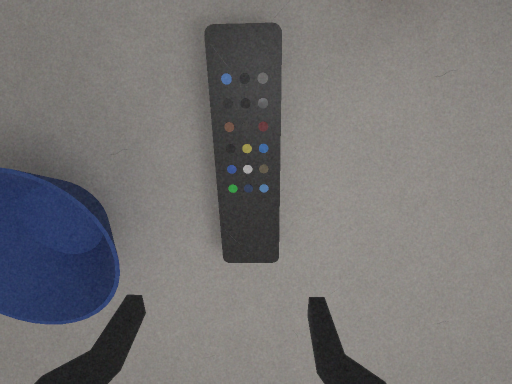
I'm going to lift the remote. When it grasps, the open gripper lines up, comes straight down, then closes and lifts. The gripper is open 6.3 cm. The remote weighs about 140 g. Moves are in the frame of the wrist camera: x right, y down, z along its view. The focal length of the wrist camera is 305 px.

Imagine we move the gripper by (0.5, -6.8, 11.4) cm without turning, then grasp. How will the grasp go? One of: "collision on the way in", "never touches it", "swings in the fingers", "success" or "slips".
success

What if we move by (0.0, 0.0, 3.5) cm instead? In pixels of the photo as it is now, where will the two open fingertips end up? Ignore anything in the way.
(169, 278) and (296, 279)

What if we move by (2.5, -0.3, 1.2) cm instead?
(212, 285) and (361, 287)

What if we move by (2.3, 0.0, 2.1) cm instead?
(211, 287) and (350, 289)

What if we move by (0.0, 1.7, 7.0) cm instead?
(185, 290) and (288, 291)
